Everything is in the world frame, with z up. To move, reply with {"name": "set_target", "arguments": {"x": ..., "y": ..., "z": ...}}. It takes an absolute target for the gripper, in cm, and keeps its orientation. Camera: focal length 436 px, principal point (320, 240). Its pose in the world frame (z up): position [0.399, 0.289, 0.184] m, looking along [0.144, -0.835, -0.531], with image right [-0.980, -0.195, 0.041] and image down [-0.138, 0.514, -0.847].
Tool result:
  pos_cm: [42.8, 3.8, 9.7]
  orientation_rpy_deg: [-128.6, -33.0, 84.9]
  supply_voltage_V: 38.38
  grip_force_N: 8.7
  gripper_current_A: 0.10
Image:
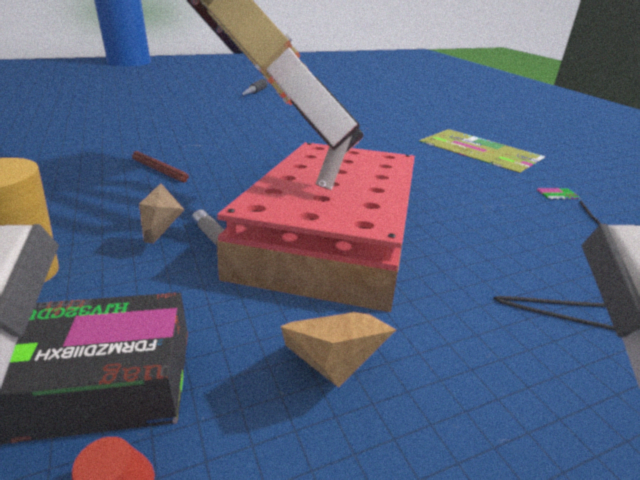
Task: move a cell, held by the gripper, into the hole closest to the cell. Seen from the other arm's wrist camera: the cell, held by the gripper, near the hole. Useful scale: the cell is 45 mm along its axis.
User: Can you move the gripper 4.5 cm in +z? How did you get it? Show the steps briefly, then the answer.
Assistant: Now at [42.8, 3.8, 9.7]
Move by [0.0, 0.0, 4.5]
x: 42.8 + 0.0 = 42.8
y: 3.8 + 0.0 = 3.8
z: 9.7 + 4.5 = 14.2
Final answer: {"name": "set_target", "arguments": {"x": 42.8, "y": 3.8, "z": 14.2}}
